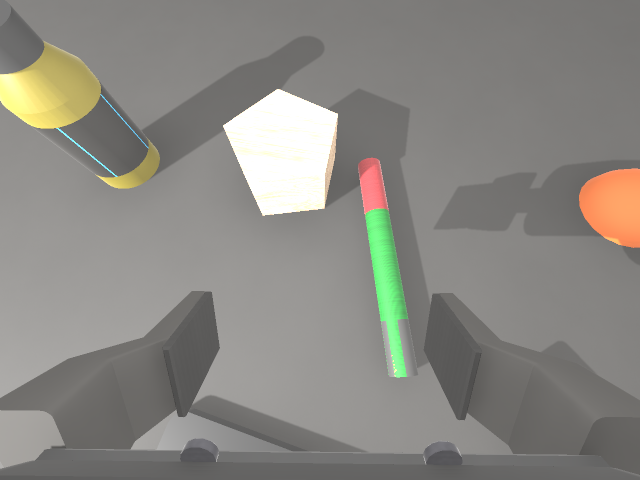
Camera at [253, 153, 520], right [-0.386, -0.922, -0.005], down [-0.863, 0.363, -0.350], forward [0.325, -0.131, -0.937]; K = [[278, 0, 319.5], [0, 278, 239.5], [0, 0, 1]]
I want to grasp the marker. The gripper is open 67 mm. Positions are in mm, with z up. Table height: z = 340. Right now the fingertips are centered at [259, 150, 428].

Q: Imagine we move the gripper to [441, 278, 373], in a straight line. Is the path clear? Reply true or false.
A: false
